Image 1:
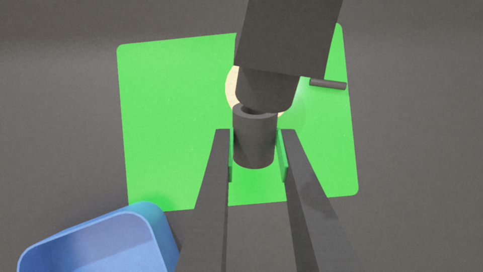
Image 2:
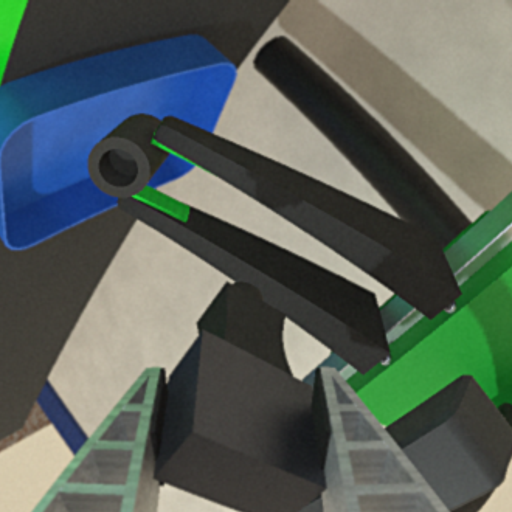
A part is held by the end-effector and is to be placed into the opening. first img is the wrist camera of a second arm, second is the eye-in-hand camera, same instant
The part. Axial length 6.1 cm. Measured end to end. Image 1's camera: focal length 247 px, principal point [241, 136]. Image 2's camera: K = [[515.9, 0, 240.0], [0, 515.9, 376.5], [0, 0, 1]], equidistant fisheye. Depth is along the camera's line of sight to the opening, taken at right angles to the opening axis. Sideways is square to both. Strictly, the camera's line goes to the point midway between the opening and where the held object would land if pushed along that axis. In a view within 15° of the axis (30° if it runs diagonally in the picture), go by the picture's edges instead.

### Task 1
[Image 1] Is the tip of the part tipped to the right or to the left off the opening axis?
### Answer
left

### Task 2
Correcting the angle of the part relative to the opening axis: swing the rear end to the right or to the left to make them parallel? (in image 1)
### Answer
left

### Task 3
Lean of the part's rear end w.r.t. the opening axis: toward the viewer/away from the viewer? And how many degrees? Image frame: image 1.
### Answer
toward, 4.0 degrees

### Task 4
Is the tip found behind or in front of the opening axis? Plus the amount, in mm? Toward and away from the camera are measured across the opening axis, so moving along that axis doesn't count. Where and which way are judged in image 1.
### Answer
in front, 47.4 mm

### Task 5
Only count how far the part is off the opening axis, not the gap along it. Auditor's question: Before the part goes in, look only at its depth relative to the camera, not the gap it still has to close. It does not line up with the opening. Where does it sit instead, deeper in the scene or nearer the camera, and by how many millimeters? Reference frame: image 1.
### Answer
Nearer the camera, 47.4 mm

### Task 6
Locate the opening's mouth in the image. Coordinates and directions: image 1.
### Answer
[255, 108]

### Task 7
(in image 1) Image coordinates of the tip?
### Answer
[263, 99]

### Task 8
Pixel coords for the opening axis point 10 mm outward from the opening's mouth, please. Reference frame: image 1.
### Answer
[256, 85]

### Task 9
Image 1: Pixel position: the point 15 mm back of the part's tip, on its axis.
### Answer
[281, 20]

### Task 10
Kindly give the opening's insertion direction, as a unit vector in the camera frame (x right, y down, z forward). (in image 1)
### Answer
[-0.01, 0.87, 0.49]

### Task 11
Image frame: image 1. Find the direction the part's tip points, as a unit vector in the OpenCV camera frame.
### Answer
[-0.16, 0.82, 0.55]

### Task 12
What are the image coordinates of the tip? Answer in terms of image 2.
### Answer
[240, 300]

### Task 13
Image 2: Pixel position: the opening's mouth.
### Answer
[118, 168]

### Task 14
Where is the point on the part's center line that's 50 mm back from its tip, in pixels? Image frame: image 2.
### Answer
[241, 440]

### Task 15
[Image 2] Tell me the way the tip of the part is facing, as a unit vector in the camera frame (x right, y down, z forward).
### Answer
[0.00, -0.65, 0.76]

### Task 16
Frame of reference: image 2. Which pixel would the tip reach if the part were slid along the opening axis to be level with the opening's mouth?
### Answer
[252, 256]

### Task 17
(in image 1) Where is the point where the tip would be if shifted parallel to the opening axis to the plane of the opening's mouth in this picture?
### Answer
[258, 184]

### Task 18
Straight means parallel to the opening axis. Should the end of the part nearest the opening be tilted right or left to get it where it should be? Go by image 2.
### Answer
right

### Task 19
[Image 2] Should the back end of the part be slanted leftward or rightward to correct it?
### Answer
It should be slanted leftward.

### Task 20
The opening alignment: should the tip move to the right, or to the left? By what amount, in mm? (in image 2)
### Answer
left, 47.1 mm

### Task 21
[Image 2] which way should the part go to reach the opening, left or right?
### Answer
left
